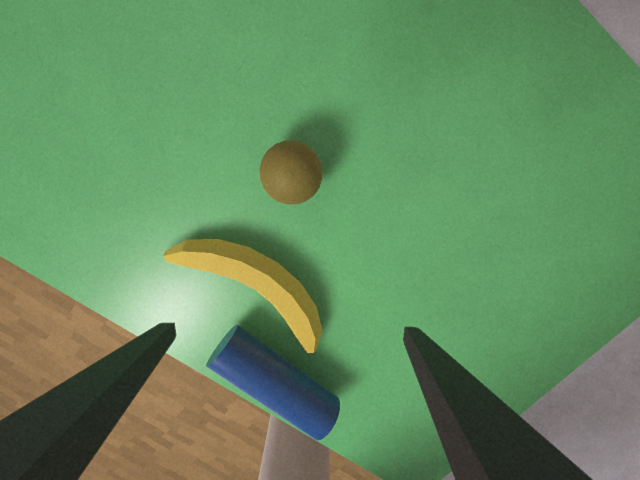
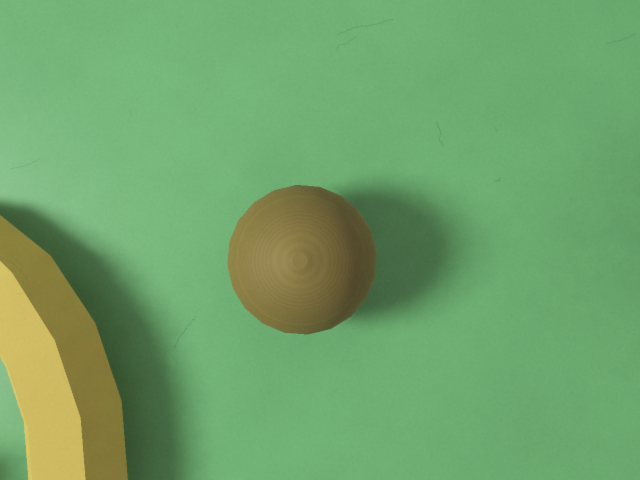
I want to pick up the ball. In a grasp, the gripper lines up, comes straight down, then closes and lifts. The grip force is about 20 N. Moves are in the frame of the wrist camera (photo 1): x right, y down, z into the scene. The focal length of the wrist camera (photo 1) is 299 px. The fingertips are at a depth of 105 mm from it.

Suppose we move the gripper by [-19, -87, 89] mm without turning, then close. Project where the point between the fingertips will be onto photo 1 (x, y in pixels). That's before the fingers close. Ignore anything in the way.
[274, 155]

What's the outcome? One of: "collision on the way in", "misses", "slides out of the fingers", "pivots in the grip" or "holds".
slides out of the fingers

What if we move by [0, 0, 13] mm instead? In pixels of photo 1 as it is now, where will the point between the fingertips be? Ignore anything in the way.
[292, 321]

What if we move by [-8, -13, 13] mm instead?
[272, 288]
